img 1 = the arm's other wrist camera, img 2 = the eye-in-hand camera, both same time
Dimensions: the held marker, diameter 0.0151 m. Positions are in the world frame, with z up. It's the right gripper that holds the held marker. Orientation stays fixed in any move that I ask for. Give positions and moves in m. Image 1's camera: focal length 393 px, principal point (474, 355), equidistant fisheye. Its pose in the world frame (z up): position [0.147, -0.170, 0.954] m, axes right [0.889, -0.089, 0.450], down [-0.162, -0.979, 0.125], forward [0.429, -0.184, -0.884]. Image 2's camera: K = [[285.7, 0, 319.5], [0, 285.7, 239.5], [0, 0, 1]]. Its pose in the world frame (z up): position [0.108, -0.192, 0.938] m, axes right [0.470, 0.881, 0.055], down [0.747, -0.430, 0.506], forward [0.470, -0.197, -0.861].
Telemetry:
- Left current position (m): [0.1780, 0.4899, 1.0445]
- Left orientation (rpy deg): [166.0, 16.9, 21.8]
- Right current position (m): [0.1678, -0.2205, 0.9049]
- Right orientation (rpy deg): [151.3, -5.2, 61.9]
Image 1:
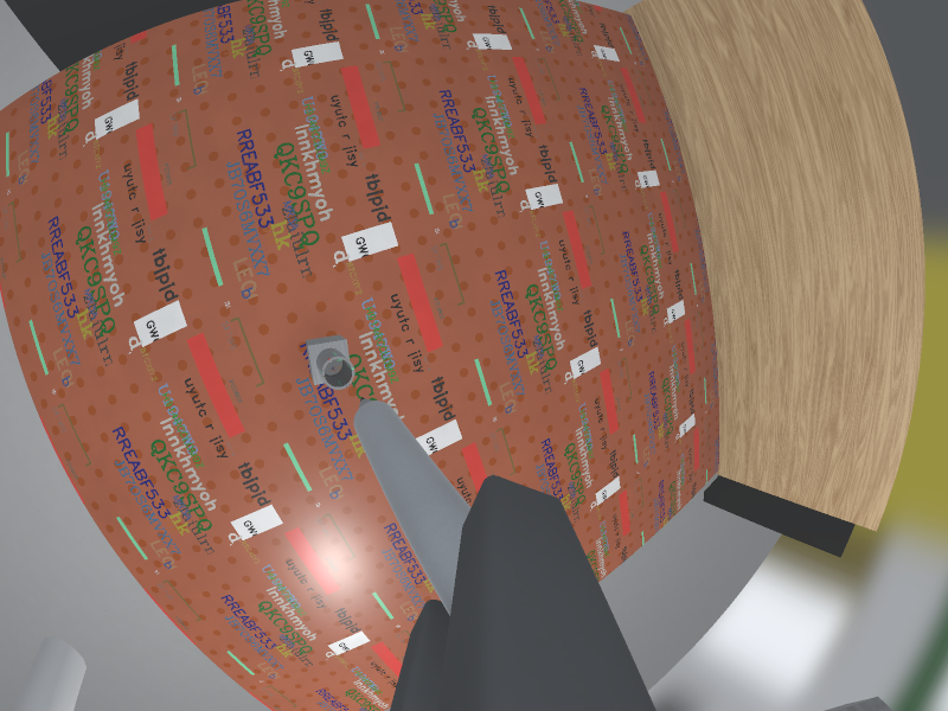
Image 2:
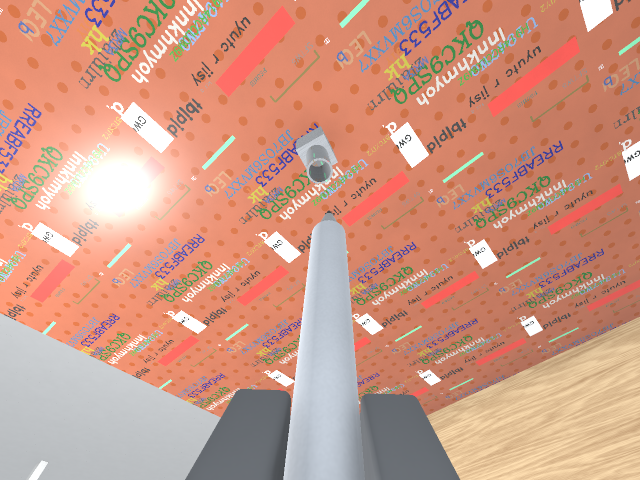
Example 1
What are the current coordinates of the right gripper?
[0.1678, -0.2205, 0.9049]
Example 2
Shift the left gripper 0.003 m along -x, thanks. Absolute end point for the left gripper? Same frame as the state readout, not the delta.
[0.1750, 0.4899, 1.0445]
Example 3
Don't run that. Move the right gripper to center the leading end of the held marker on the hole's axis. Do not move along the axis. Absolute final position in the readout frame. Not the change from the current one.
[0.1664, -0.2211, 0.9049]
